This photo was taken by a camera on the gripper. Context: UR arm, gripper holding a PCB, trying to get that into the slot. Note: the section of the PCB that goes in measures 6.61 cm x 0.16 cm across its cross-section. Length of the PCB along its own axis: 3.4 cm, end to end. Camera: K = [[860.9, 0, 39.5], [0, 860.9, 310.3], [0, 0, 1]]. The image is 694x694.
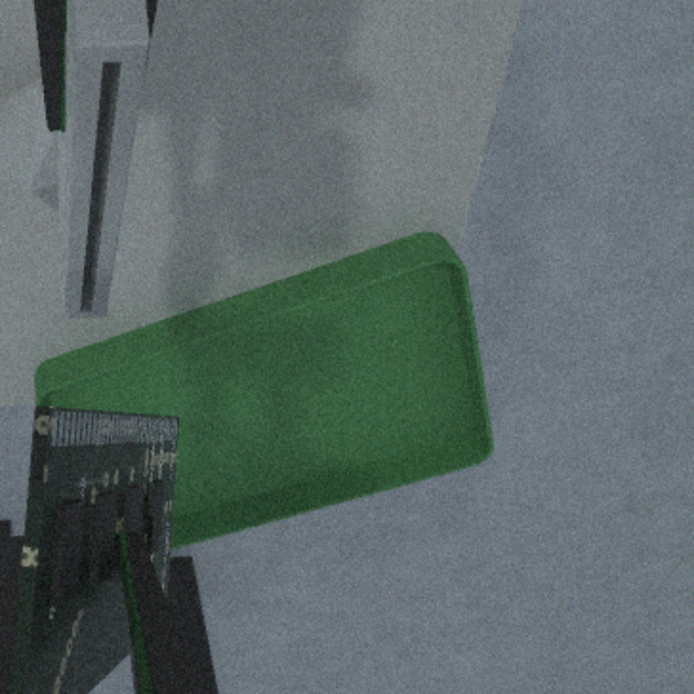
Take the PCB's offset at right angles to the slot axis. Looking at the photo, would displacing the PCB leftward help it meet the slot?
Yes

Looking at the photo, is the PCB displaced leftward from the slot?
No

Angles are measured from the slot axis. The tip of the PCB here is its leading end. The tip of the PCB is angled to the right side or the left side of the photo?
It is angled to the right side.

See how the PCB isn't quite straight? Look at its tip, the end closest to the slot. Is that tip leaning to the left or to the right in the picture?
Right

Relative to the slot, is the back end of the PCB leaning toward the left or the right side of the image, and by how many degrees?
Toward the left side, 8 degrees

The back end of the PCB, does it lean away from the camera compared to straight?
Yes

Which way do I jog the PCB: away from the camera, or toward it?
toward

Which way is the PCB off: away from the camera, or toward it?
away

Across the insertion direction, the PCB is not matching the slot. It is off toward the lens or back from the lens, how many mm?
Back from the lens, 2 mm.
